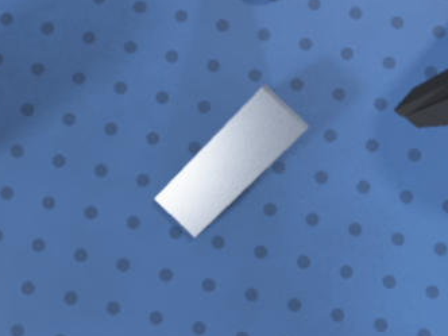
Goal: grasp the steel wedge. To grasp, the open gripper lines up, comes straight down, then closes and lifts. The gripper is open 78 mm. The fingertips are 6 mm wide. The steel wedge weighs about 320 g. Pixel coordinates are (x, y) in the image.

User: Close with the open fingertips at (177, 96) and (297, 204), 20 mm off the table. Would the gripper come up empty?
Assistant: No
